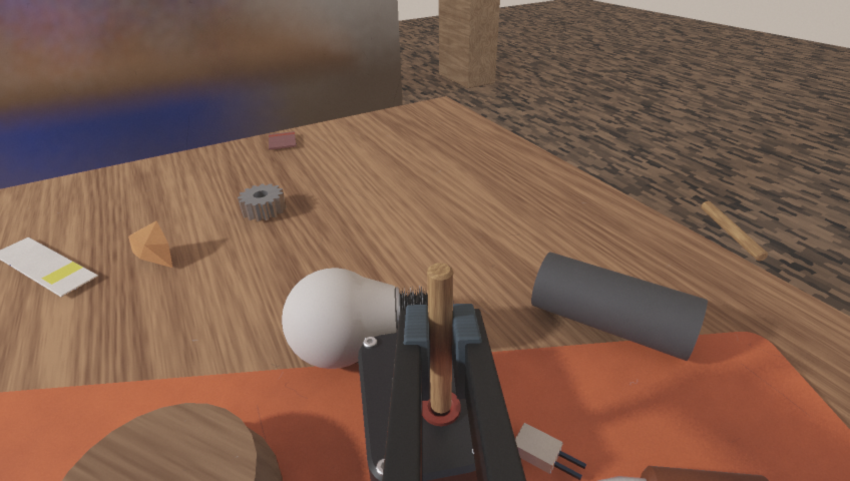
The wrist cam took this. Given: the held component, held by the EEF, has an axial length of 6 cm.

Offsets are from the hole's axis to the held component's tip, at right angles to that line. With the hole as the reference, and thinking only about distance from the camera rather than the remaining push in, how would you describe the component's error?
Closer to the camera than the target

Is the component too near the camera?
Yes
